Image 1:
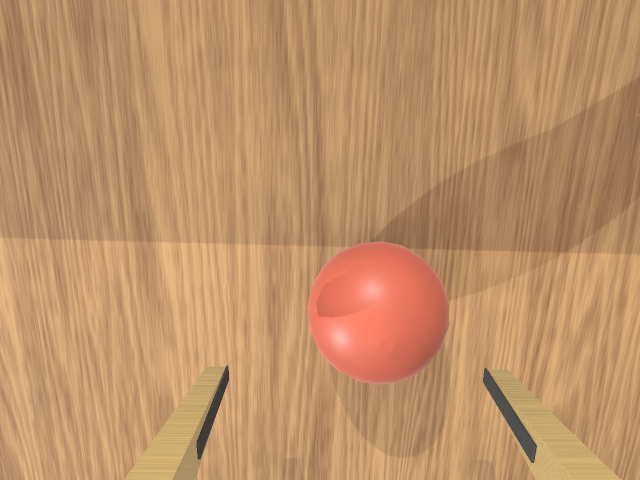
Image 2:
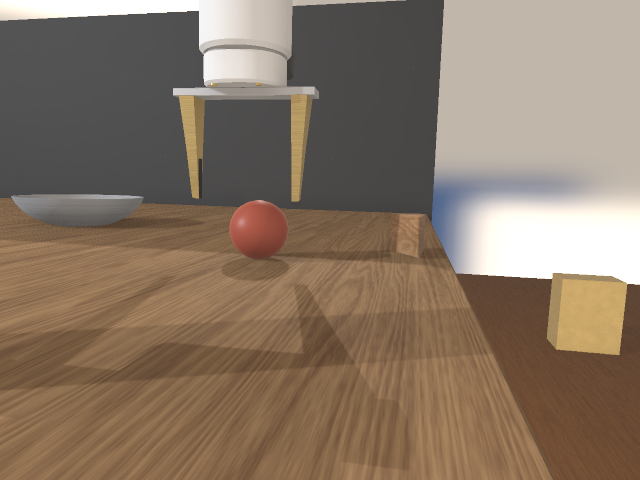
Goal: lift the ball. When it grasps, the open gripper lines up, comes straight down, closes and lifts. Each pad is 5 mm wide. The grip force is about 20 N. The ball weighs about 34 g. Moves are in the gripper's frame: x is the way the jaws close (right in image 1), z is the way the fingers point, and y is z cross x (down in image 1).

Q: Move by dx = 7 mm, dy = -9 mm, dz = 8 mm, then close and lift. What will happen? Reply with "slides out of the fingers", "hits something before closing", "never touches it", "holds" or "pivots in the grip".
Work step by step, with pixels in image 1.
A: Open fingertips: [254, 331] and [498, 333]
Their height above the table: 40 mm
Way in: clear.
The fingers overlap it by 8 mm from their tips.
They meet a corner or a slope.
That's too steep for friction to hold.
Answer: slides out of the fingers
